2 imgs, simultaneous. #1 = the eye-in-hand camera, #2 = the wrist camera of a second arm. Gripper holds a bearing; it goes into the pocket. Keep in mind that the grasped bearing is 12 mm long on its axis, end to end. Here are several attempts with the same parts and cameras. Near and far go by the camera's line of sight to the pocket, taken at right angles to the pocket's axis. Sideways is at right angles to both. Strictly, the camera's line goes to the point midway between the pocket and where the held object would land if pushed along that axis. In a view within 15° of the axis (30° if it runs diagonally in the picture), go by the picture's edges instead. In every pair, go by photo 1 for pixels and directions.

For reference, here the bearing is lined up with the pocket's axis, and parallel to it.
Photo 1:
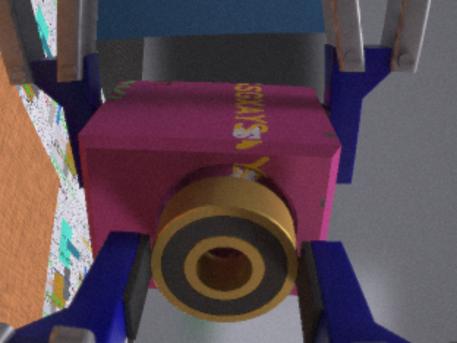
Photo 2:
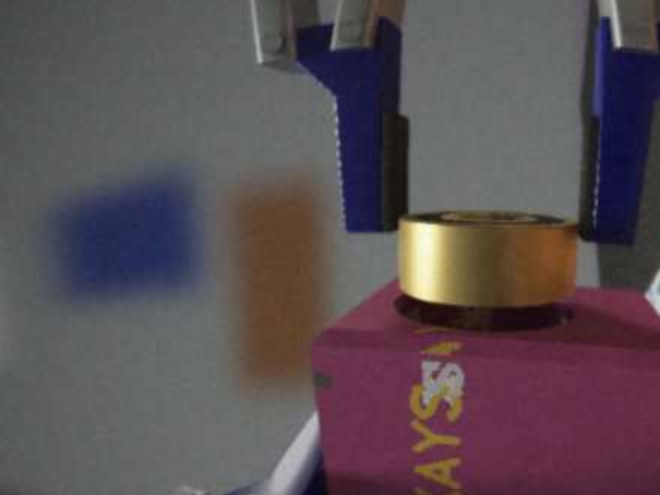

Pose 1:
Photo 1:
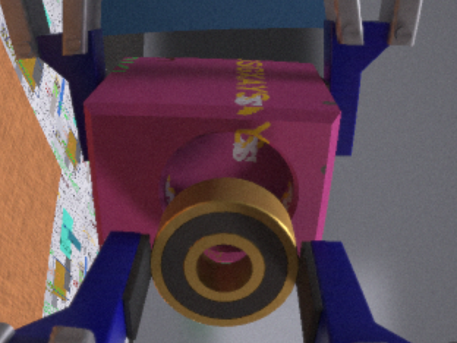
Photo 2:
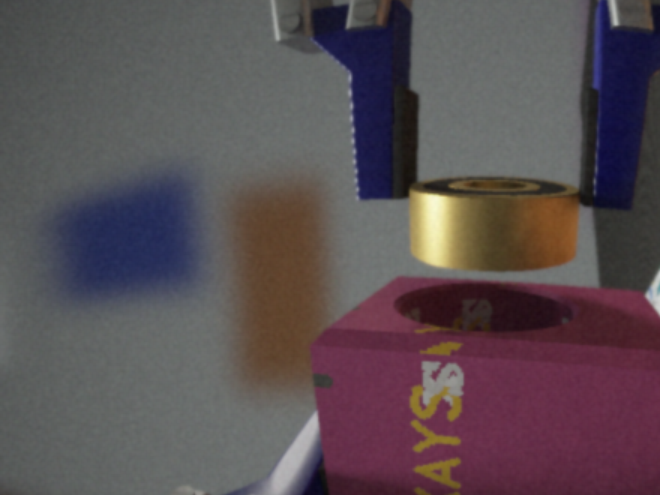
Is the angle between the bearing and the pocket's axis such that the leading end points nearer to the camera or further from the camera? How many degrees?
6 degrees further
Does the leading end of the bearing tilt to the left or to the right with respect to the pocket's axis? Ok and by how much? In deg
0 degrees
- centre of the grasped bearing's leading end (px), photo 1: (225, 241)
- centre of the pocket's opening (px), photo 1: (228, 195)
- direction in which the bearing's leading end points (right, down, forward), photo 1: [0.08, -0.38, 0.92]

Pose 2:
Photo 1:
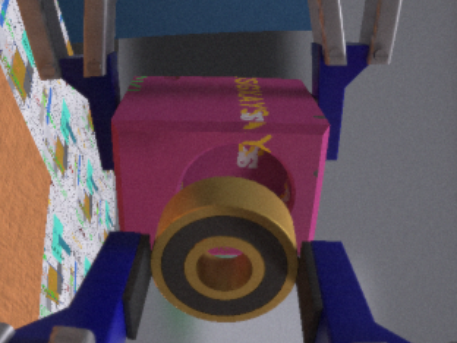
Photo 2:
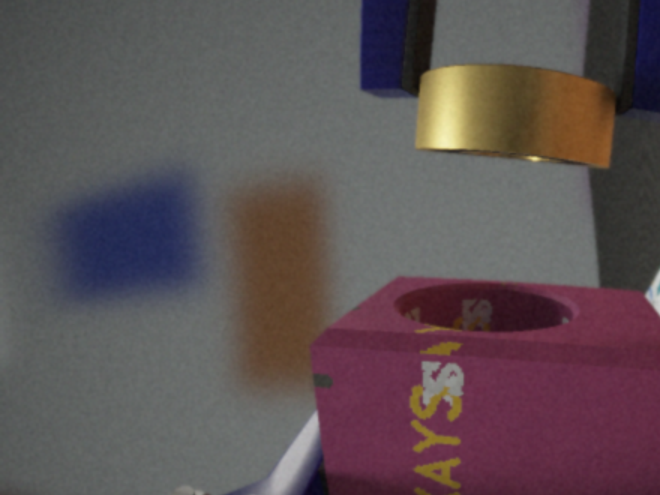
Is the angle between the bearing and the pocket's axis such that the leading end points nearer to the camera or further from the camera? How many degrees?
0 degrees
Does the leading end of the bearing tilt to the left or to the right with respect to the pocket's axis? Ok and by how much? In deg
3 degrees right
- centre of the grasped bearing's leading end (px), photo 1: (225, 237)
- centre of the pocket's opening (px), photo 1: (236, 197)
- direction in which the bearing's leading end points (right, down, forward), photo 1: [0.08, -0.47, 0.88]

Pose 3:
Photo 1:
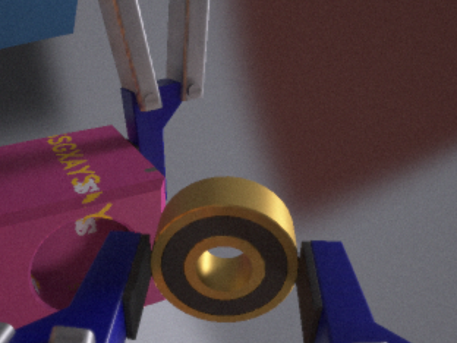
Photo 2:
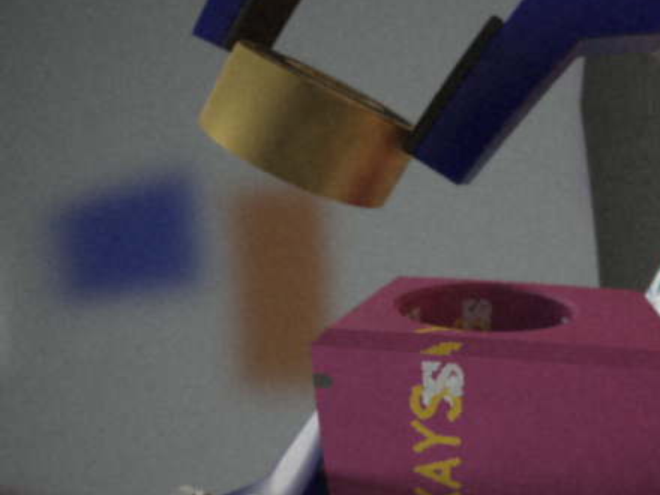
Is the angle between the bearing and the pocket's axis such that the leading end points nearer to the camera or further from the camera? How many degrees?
15 degrees further
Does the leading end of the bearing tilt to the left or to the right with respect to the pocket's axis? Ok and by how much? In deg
29 degrees right
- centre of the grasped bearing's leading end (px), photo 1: (225, 237)
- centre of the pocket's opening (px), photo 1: (88, 269)
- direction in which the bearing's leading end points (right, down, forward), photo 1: [0.08, -0.47, 0.88]

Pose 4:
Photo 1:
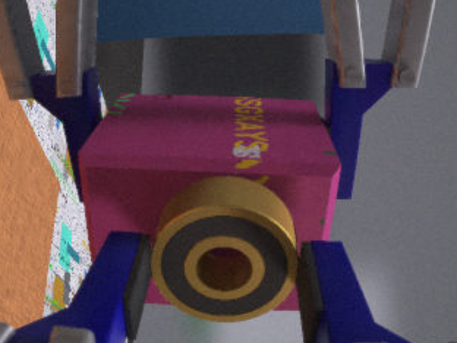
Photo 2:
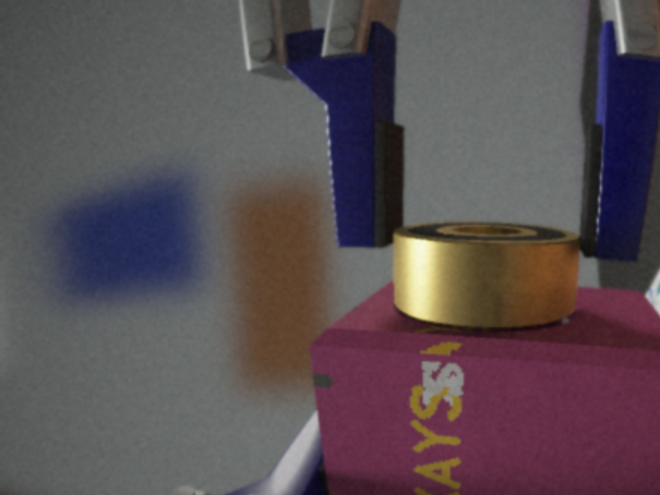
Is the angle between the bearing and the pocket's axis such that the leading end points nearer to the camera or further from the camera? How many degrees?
0 degrees
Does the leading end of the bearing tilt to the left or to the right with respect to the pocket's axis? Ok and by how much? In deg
0 degrees
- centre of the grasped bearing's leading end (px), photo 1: (225, 237)
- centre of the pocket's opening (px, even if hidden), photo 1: (226, 246)
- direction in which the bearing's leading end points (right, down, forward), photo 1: [0.08, -0.47, 0.88]
